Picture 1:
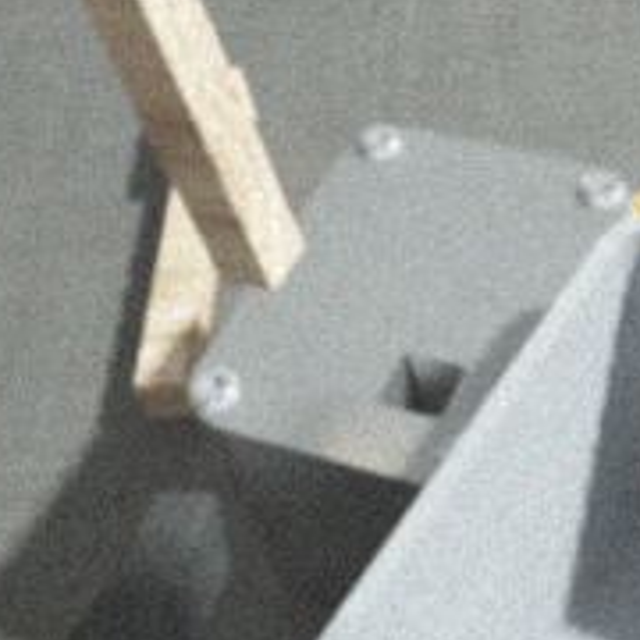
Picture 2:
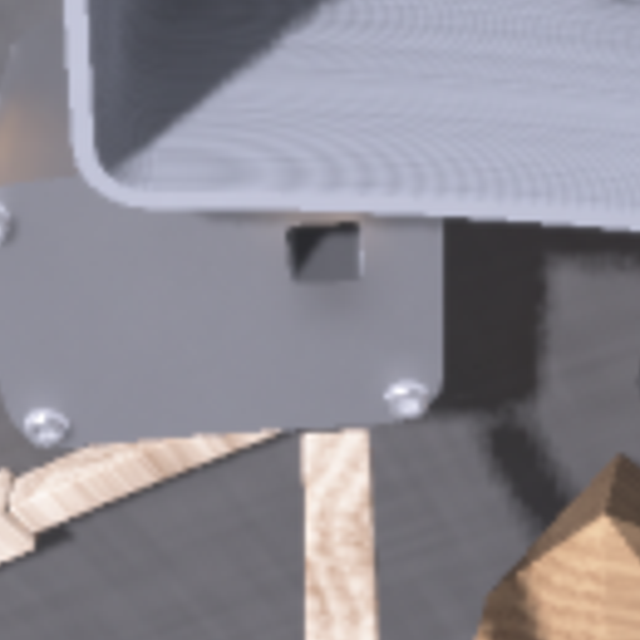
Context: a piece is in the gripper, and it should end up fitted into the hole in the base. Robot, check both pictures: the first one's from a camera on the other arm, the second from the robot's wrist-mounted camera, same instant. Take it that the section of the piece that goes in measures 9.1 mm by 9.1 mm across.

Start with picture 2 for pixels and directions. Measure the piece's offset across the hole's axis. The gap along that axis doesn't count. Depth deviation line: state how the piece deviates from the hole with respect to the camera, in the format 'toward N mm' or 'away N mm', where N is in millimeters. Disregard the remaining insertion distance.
away 20.9 mm
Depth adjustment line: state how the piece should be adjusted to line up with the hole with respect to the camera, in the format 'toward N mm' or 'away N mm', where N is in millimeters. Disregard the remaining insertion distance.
toward 20.9 mm
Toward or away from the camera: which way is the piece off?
Away from the camera
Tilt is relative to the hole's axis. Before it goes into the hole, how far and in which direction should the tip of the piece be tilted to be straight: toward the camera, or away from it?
5° away from the camera
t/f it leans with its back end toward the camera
false
